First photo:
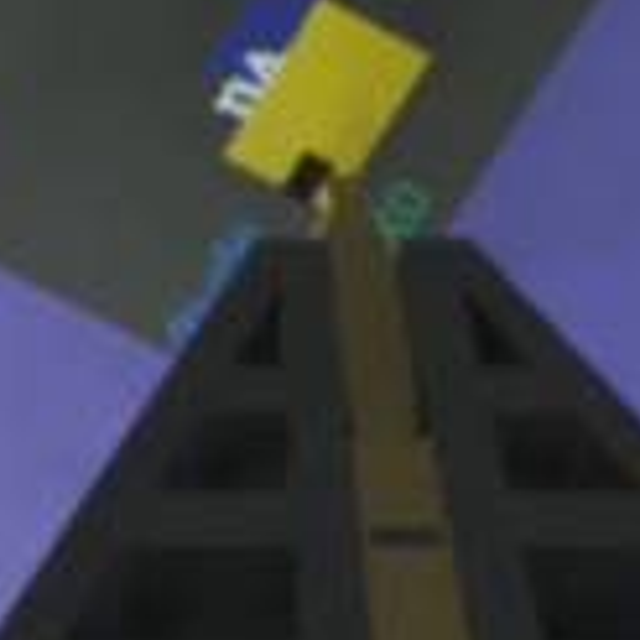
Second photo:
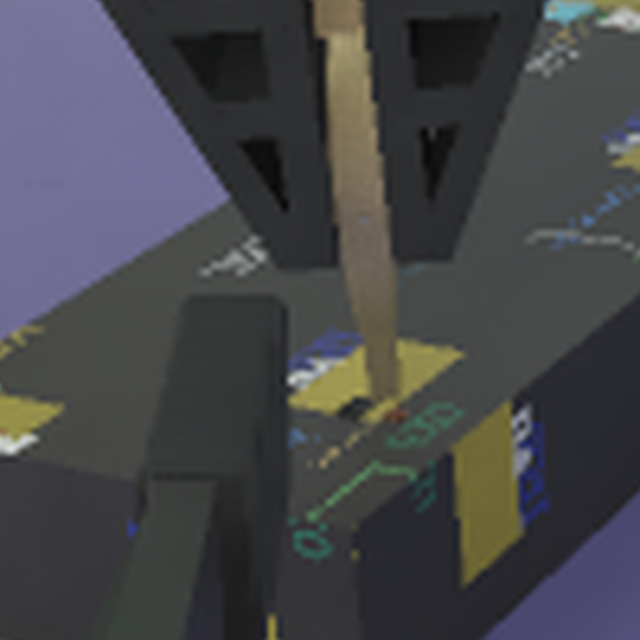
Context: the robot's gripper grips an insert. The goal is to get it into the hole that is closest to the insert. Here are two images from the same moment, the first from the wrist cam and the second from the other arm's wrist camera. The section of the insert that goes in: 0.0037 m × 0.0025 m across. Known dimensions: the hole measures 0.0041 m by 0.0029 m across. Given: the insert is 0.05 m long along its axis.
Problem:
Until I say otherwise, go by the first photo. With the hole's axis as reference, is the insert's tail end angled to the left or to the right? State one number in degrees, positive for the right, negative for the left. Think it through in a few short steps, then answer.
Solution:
Tip at [344, 196]
30 mm back along its center line: [380, 456]
If it were straight, that would be at [380, 456]
The difference has a component of 0.0 px to the right
At about 16.81 px/mm, that's 0.0 / 16.81 = 0.0 mm
Its tail end leans asin(0.0 / 30) = 0° that way
Answer: 0
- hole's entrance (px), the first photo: [307, 177]
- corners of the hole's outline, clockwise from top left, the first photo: [304, 148], [337, 165], [310, 207], [278, 190]
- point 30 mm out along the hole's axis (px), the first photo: [333, 428]
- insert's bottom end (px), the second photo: [385, 392]
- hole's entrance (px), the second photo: [356, 408]
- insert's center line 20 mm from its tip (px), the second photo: [363, 179]
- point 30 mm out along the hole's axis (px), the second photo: [322, 86]
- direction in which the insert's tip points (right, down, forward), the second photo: [0.08, 0.93, 0.35]
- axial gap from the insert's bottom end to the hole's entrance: 1.7 mm
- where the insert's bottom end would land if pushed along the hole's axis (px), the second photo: [386, 409]
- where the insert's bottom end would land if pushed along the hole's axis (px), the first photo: [342, 185]
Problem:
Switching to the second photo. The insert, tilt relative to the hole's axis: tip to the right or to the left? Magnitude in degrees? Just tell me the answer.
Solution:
0°
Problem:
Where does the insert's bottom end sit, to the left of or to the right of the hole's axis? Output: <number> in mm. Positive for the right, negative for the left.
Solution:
2.7
